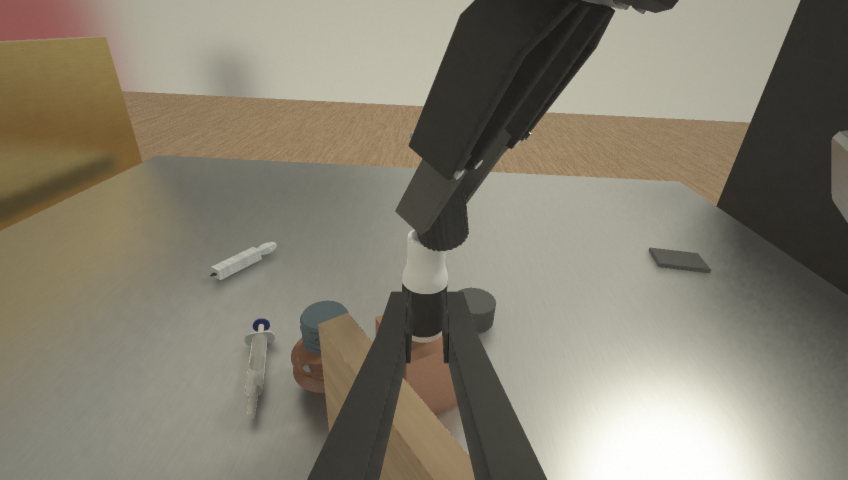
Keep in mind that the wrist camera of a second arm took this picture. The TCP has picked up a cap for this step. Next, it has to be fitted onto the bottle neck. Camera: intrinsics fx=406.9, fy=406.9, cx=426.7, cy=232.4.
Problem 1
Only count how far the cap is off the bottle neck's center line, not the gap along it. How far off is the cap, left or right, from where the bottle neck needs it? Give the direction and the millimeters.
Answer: 8.5 mm right
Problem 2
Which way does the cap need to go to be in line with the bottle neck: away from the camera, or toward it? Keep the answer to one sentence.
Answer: It needs to go away from the camera.
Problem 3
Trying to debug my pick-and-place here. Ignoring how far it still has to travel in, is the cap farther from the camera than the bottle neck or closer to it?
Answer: Closer
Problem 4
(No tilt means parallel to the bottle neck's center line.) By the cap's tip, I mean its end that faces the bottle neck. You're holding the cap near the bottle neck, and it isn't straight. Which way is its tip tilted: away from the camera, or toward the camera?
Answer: away
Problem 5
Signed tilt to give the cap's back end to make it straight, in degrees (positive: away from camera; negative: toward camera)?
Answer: +17°
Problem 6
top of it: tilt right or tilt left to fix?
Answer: right
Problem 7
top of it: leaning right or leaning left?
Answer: left
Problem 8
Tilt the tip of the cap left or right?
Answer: Left
